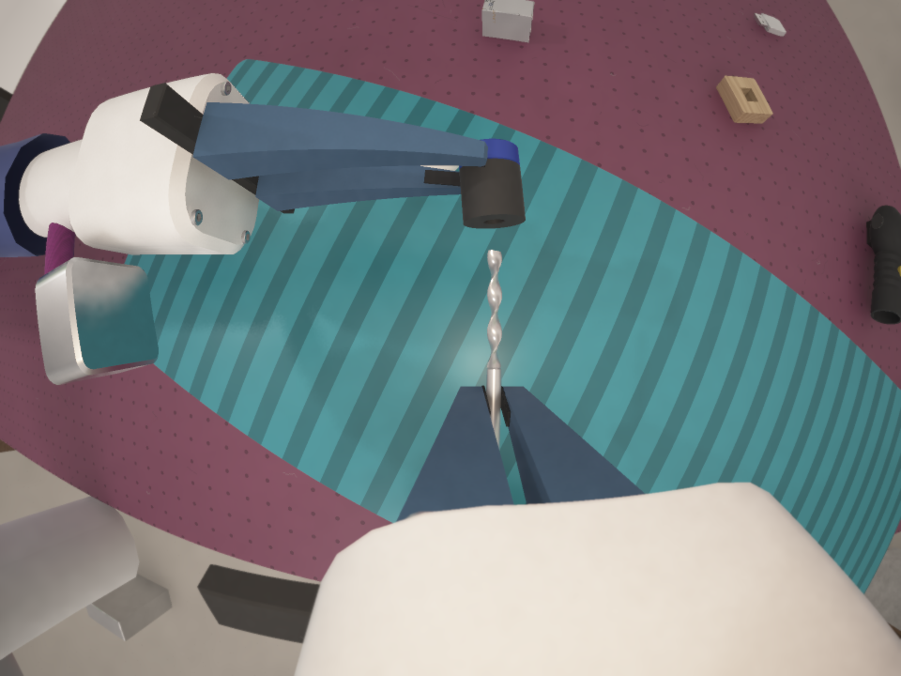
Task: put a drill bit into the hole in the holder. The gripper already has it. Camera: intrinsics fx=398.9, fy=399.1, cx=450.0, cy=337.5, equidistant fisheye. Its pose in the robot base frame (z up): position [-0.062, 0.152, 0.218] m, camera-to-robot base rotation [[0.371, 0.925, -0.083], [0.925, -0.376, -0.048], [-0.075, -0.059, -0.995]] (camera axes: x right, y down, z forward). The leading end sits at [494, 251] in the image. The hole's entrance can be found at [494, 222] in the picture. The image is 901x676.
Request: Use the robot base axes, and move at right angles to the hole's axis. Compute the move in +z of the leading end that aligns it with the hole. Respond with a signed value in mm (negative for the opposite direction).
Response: 3
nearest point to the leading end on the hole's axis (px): [496, 249]
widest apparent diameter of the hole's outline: 20 px
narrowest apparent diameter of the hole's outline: 5 px
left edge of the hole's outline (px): [484, 222]

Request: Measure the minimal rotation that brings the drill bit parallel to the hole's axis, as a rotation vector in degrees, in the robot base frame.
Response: [2, 6, 4]

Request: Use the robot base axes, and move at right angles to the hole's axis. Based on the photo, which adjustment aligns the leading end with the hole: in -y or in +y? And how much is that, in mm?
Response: 0 mm

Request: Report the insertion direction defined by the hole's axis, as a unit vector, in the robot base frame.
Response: [-0.94, 0.32, 0.12]
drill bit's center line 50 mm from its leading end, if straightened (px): [504, 410]
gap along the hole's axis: 9 mm

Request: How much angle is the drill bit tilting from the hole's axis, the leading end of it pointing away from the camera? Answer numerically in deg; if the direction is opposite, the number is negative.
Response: 6

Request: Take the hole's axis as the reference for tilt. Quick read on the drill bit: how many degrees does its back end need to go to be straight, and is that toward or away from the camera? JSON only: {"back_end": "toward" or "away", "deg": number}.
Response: {"back_end": "away", "deg": 6}
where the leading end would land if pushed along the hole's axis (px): [492, 224]

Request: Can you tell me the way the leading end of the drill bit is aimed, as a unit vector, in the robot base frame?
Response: [-0.92, 0.39, 0.01]
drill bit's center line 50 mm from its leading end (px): [493, 414]

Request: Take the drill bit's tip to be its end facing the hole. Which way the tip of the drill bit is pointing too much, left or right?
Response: It points too much to the right.

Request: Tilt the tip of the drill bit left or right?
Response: Left

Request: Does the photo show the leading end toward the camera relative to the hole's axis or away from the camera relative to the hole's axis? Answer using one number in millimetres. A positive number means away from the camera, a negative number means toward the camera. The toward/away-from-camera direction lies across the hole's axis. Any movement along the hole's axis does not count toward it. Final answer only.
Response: 3

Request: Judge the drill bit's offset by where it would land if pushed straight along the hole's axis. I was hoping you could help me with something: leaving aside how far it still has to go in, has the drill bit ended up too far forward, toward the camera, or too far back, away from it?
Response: back
